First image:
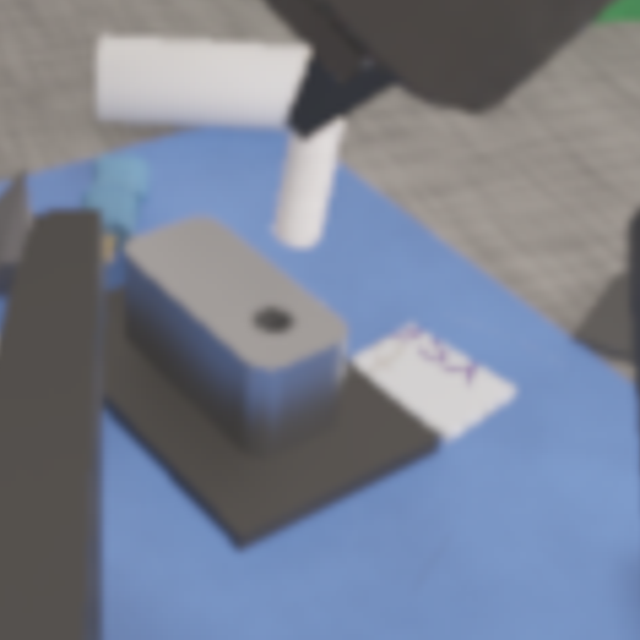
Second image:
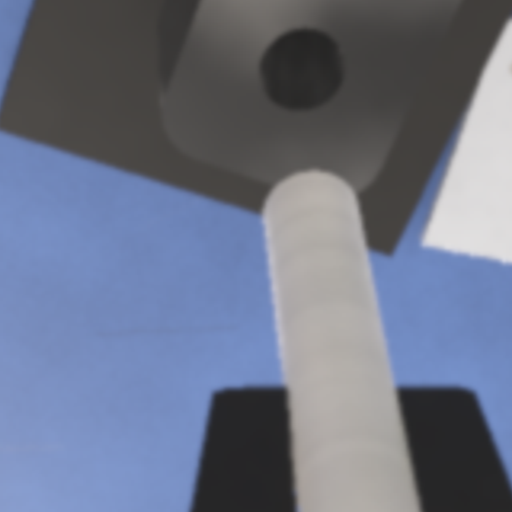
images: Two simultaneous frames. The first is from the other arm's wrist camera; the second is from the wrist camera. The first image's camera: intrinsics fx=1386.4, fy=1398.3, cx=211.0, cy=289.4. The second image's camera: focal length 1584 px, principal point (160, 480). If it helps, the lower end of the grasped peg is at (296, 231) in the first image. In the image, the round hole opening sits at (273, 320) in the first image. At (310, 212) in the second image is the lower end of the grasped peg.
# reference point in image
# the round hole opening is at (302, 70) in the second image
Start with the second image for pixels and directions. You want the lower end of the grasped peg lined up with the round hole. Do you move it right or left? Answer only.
Right

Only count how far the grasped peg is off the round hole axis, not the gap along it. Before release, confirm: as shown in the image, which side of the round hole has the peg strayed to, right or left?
Left
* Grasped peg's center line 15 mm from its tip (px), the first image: (308, 169)
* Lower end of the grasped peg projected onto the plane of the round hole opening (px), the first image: (287, 331)
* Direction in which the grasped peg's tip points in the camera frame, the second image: [-0.01, -0.66, 0.75]
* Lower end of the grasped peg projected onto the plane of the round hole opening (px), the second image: (287, 110)

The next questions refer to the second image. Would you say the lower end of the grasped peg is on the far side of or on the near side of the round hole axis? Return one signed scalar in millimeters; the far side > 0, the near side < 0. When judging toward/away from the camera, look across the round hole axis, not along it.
+4
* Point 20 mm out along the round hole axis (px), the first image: (279, 241)
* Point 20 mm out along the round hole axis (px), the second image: (322, 147)

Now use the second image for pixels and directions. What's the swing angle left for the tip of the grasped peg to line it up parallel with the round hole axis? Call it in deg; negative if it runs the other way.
+2

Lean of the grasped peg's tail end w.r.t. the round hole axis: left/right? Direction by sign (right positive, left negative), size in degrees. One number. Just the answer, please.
-2

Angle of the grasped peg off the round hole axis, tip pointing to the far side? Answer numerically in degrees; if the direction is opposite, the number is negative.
-5

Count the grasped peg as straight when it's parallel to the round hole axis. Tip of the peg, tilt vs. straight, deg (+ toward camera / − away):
5°

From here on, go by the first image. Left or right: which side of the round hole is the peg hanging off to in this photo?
right

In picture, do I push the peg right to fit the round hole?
No
